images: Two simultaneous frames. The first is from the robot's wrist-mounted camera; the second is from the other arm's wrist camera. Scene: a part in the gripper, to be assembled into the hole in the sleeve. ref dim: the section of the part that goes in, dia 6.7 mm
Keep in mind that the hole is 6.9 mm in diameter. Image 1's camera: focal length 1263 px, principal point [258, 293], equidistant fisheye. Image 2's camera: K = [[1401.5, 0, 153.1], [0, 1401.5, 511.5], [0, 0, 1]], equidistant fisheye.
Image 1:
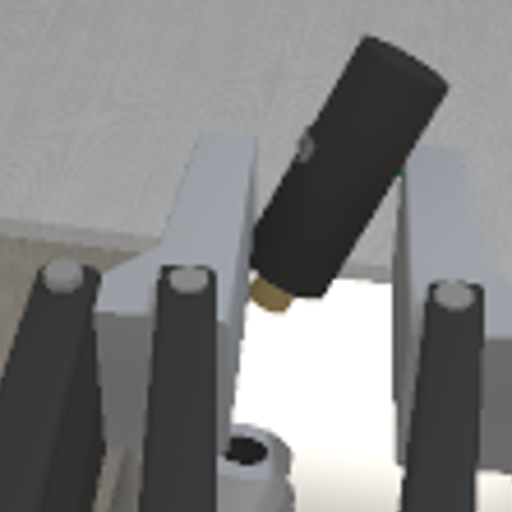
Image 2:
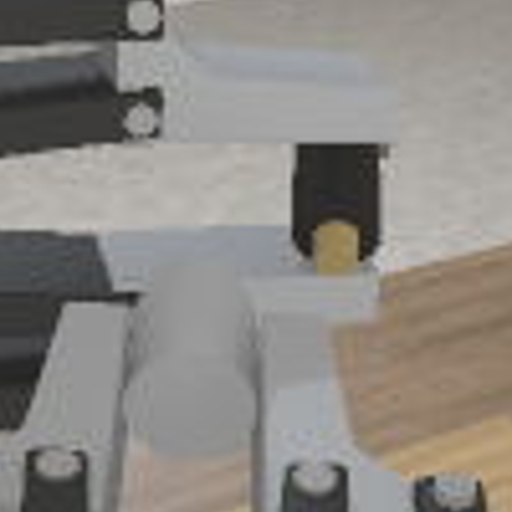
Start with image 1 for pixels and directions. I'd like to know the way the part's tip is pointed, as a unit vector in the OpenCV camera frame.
[-0.47, 0.80, 0.38]
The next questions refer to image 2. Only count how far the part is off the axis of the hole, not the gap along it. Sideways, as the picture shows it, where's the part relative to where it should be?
Too far right
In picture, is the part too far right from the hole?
Yes
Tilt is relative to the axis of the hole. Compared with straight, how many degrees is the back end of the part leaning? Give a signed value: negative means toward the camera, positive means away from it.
-19°
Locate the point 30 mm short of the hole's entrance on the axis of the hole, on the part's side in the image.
[200, 204]
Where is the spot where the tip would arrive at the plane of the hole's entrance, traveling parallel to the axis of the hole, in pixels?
[341, 305]
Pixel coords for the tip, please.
[336, 262]
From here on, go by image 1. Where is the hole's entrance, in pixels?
[242, 450]
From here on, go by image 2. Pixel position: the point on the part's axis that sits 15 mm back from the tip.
[336, 193]
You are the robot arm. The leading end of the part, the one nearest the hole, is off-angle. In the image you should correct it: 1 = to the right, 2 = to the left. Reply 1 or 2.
1
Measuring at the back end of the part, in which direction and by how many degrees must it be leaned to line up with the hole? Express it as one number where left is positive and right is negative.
+3°
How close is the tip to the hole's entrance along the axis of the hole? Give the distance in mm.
13 mm
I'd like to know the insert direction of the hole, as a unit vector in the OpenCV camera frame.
[-0.05, 0.63, -0.77]
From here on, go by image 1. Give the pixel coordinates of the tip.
[266, 301]
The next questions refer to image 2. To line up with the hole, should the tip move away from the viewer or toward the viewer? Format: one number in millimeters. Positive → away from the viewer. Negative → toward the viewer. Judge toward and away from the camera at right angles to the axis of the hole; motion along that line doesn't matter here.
-2
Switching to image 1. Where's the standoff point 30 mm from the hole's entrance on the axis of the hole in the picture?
[277, 252]
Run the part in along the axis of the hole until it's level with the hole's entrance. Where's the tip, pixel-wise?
[253, 376]
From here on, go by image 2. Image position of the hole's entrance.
[195, 297]
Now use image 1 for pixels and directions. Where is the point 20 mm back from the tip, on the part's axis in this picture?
[332, 189]
